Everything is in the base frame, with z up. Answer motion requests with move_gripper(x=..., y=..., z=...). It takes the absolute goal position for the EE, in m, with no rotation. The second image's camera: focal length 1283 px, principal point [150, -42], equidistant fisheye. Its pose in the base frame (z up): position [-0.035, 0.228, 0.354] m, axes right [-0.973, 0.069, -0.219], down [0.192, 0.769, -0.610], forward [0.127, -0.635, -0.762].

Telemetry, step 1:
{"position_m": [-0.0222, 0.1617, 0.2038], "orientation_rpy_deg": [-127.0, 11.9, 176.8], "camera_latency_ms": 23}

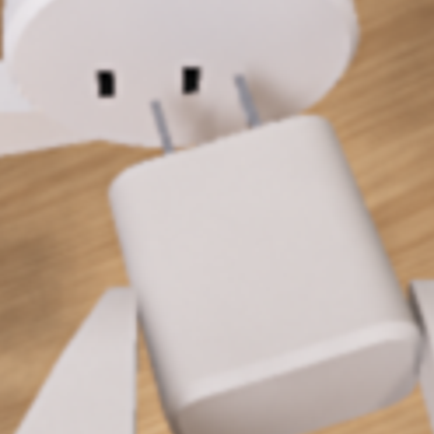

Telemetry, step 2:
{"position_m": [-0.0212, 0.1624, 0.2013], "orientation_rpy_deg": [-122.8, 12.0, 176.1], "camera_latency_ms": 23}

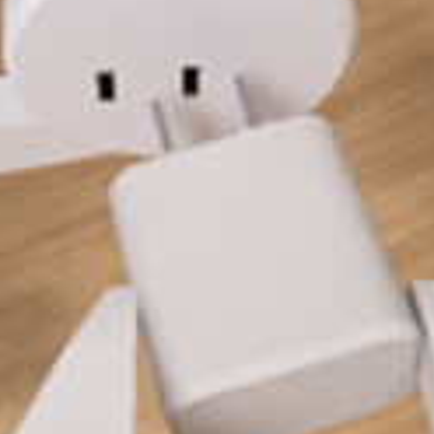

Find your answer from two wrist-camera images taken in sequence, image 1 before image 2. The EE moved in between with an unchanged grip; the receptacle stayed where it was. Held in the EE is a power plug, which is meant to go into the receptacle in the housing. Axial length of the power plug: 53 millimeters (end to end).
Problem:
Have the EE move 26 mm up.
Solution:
move_gripper(x=-0.0212, y=0.1624, z=0.2273)

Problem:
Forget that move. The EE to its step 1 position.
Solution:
move_gripper(x=-0.0222, y=0.1617, z=0.2038)
